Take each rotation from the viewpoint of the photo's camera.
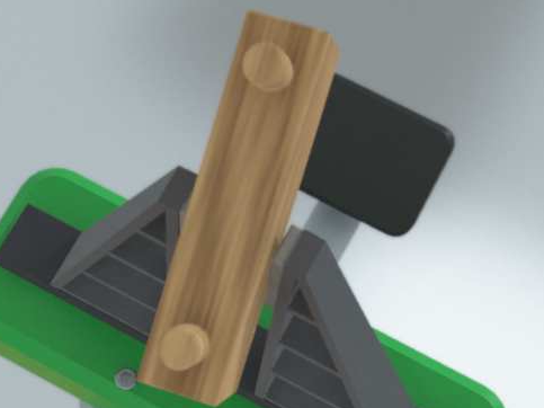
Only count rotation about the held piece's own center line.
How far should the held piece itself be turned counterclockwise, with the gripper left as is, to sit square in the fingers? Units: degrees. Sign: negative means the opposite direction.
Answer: -10
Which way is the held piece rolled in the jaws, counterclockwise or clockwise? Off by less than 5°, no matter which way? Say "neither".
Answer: counterclockwise
